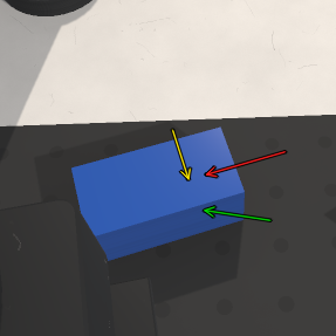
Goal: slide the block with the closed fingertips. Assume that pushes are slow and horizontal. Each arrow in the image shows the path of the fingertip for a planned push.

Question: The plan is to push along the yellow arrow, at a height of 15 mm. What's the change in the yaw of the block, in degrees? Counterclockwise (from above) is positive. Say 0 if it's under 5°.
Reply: -20
